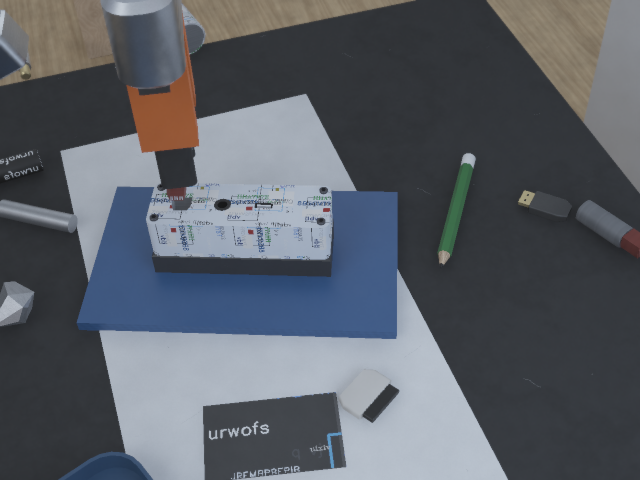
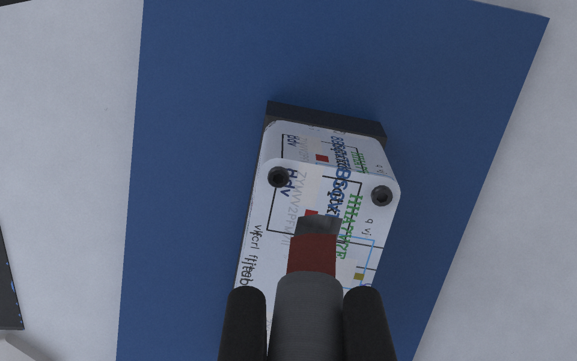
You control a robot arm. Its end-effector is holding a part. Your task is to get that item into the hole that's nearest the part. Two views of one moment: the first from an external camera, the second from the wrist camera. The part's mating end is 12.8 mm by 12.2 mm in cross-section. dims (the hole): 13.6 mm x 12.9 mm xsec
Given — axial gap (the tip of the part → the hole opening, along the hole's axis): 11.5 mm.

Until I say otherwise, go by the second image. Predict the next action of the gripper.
Tilt the part's tail end 6° to the right and 10° nearer to the camera, pivoting on its tip. Roll it 11° clockwise, as seen from its tail end. Shift the part 1.3 mm to the right and 2.1 mm further from the camera. Then slide it straight in.
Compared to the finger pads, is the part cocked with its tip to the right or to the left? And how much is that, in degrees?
5° right
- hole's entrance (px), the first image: (181, 203)
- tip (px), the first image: (176, 193)
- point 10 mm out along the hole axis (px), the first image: (179, 193)
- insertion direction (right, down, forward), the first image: [0.03, 0.68, 0.73]
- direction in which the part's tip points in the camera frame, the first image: [-0.16, 0.62, 0.77]
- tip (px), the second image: (313, 250)
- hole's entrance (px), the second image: (316, 234)
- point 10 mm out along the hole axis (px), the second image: (318, 253)
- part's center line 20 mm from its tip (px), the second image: (308, 307)
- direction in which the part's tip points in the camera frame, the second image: [0.09, -0.59, 0.81]
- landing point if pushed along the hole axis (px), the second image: (311, 228)
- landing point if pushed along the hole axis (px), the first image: (178, 205)
